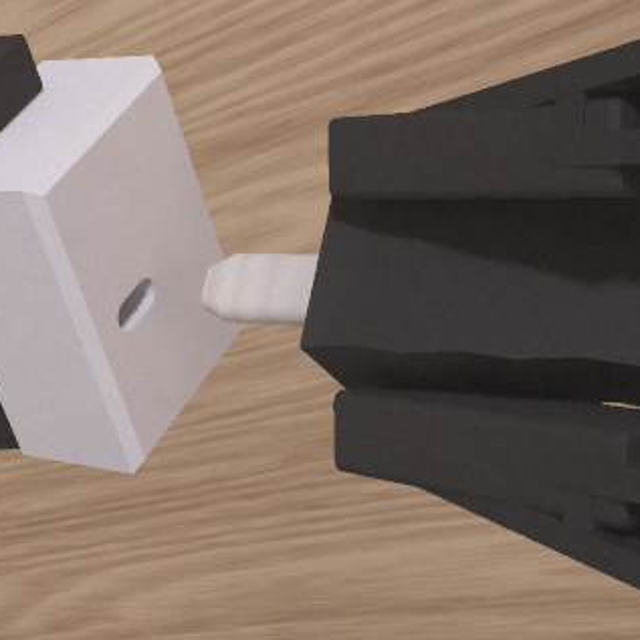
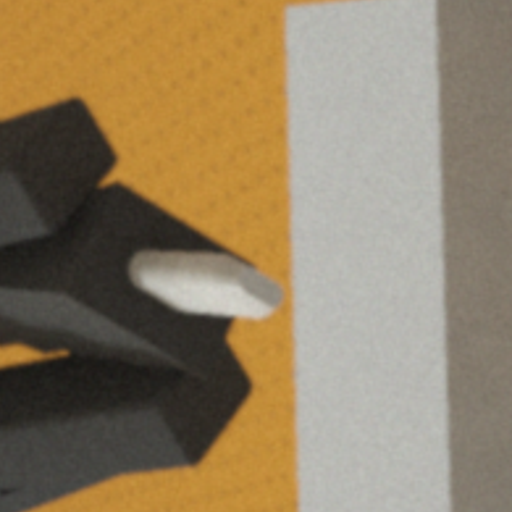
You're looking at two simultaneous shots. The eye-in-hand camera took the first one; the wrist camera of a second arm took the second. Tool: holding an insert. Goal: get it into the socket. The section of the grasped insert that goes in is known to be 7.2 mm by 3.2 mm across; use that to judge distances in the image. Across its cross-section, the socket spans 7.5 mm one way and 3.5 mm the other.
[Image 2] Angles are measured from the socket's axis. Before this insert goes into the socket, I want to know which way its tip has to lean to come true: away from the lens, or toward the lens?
Away from the lens
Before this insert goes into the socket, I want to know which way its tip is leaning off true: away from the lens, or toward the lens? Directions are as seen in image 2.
Toward the lens
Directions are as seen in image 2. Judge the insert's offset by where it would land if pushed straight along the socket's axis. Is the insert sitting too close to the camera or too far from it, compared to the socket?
Too close
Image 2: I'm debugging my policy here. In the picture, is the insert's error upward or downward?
Downward
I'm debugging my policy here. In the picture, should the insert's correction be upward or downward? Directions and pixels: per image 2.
Upward
